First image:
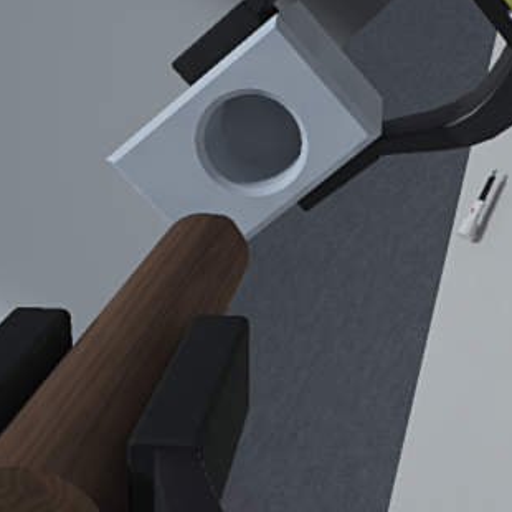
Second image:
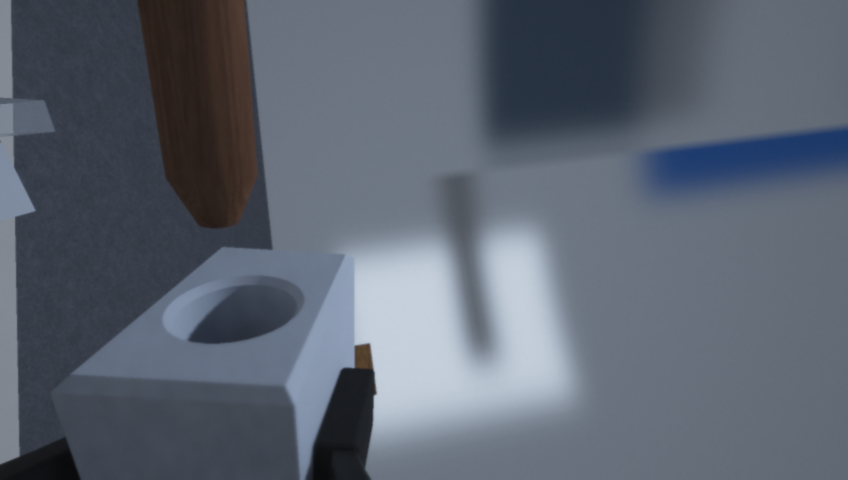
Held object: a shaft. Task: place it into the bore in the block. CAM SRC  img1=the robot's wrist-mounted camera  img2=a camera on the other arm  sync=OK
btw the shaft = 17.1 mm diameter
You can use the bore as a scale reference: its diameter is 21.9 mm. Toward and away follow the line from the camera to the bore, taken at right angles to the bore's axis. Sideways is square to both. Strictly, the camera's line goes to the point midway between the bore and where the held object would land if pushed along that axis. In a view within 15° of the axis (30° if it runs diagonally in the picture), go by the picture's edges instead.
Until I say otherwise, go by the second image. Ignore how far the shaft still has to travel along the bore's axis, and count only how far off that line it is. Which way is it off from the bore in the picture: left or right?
Left
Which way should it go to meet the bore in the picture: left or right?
Right
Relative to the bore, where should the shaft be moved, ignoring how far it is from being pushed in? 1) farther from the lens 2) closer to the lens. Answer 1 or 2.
2
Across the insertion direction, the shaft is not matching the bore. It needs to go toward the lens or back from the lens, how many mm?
Toward the lens, 16.9 mm.
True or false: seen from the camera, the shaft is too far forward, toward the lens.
False
